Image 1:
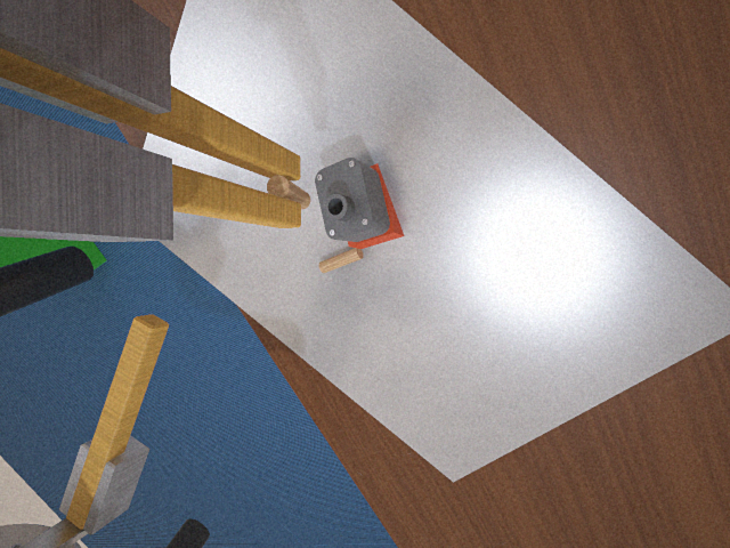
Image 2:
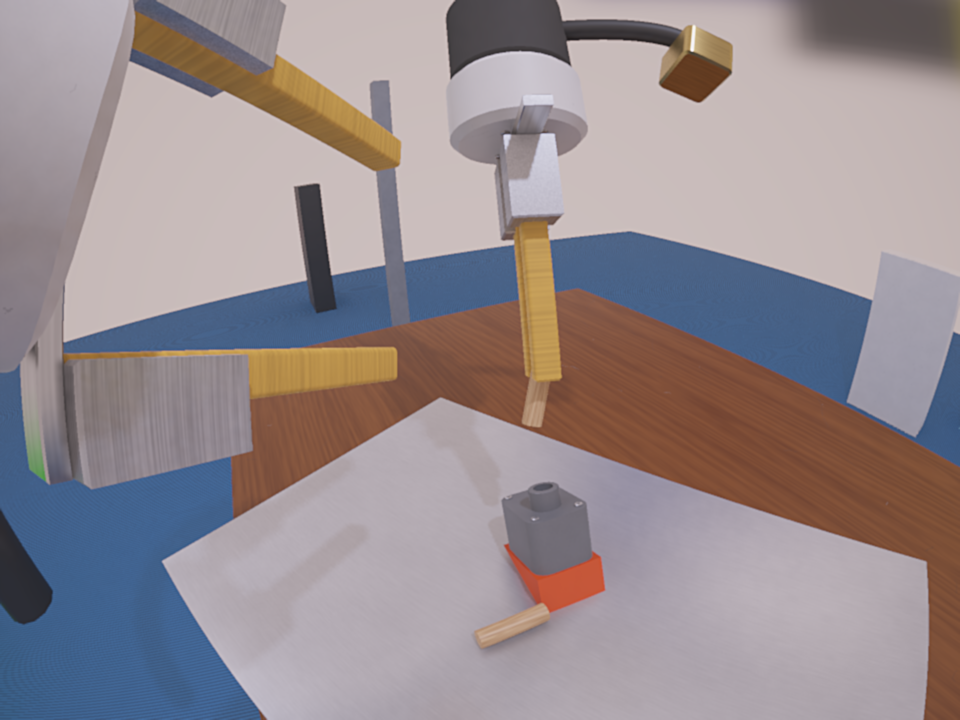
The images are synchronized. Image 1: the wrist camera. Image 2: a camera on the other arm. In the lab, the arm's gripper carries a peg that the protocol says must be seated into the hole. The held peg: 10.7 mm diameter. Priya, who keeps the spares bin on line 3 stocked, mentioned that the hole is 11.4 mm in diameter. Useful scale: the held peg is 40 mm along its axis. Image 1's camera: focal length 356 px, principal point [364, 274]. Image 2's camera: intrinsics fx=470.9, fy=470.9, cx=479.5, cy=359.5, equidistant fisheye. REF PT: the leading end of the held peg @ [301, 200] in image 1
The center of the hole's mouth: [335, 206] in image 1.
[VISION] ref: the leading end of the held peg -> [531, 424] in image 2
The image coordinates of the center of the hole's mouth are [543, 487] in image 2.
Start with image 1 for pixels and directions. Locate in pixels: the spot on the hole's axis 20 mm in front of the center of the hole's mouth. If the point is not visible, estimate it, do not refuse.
[319, 201]
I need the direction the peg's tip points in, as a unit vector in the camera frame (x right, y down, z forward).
[0.10, -0.05, 0.99]
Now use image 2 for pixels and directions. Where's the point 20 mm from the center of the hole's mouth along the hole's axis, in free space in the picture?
[537, 453]
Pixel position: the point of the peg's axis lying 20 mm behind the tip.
[538, 388]
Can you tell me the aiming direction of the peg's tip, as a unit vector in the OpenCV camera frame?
[-0.17, 0.98, 0.06]
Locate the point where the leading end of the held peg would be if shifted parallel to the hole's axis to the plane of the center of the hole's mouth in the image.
[541, 488]
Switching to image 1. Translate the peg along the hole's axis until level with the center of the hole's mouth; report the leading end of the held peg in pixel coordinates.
[334, 208]
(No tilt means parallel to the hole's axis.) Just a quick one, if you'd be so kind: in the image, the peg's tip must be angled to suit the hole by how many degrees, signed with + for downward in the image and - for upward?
-4°
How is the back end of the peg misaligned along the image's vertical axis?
Tilted up
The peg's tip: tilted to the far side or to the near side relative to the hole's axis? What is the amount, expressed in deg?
far side, 19 degrees
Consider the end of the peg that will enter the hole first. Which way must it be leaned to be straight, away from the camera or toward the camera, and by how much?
Toward the camera, 19°
